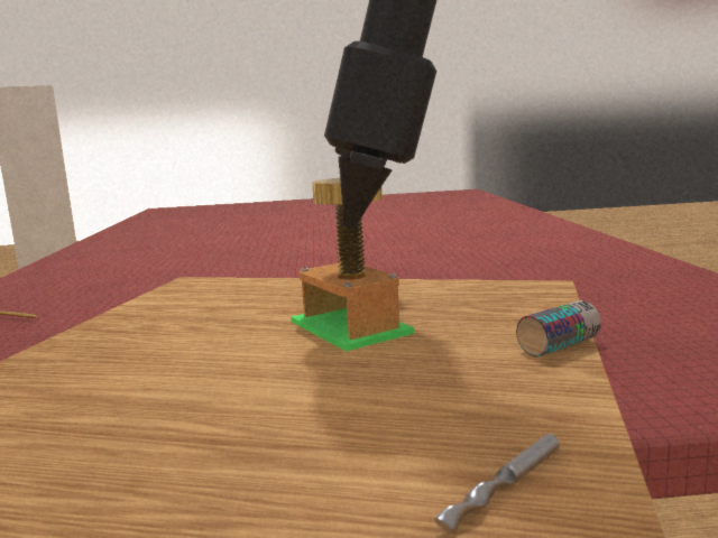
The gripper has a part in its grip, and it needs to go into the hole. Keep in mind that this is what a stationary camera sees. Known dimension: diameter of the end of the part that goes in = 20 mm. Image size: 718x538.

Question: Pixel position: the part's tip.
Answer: (351, 272)
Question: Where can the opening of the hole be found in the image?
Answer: (351, 276)
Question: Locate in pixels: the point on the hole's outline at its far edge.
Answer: (351, 272)
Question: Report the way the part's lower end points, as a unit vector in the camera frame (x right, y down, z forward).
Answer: [0.05, 0.97, 0.22]
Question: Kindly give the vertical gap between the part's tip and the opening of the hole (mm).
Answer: 1.9
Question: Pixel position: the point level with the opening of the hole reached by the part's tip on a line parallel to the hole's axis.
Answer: (352, 275)
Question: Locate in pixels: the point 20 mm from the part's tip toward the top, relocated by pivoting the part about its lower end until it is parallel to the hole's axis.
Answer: (350, 245)
